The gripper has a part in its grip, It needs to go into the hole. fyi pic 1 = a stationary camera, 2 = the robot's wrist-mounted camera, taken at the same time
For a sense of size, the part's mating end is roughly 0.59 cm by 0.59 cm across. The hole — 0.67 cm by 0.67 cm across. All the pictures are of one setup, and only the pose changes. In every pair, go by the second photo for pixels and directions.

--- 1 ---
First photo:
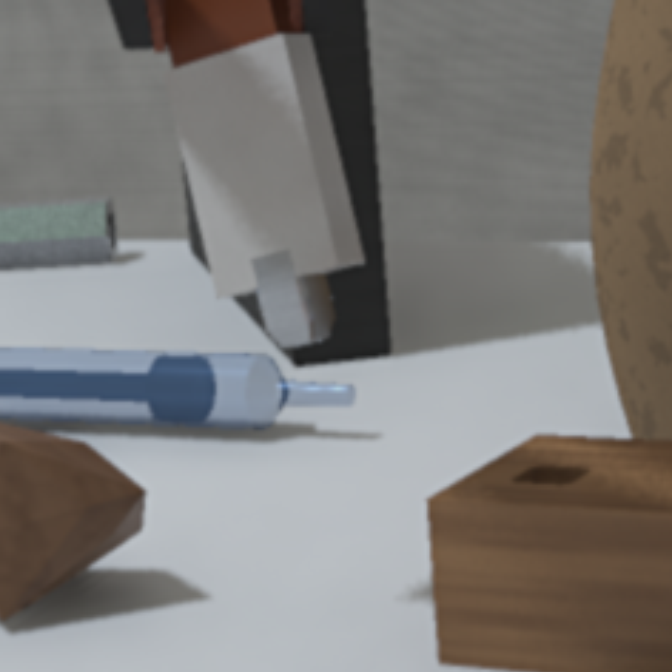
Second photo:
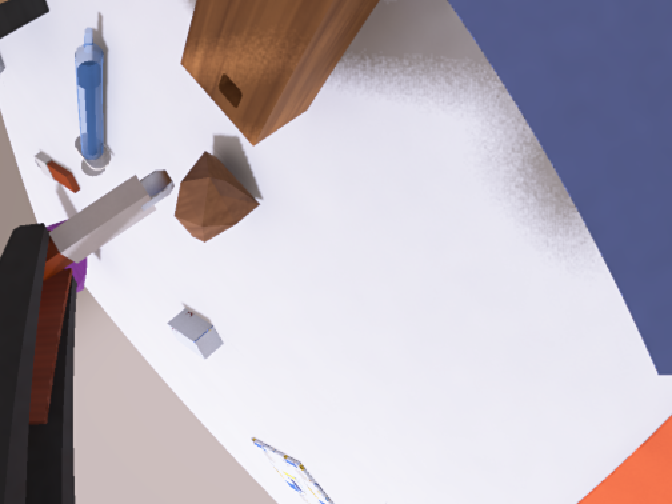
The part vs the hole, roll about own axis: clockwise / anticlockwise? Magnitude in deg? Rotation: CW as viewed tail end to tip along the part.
anticlockwise, 1 degree
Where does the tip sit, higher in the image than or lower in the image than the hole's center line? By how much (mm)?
lower, 9 mm
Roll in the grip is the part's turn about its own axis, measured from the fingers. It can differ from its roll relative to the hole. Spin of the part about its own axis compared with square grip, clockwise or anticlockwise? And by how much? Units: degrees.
clockwise, 30 degrees
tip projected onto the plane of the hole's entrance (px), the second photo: [210, 149]
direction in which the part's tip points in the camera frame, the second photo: [0.81, -0.55, 0.19]

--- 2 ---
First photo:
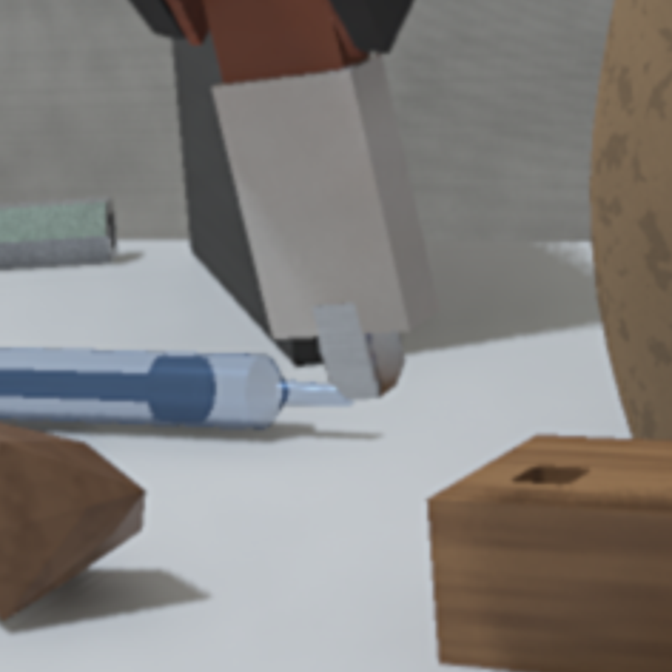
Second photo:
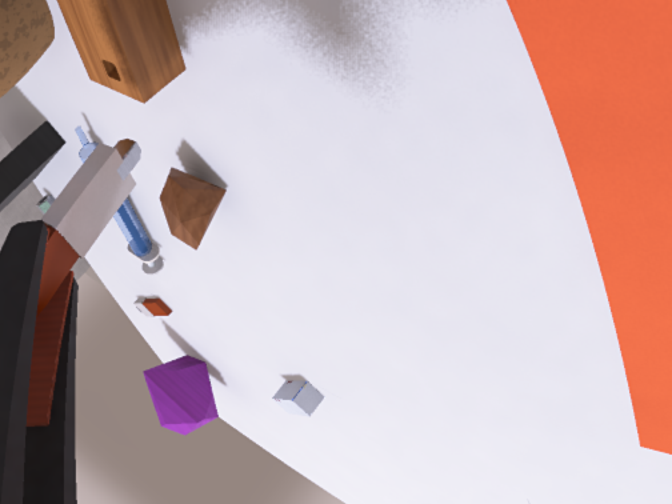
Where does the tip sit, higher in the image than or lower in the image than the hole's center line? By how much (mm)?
lower, 20 mm
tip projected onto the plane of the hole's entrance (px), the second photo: [169, 113]
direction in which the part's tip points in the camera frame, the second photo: [0.45, -0.81, 0.37]
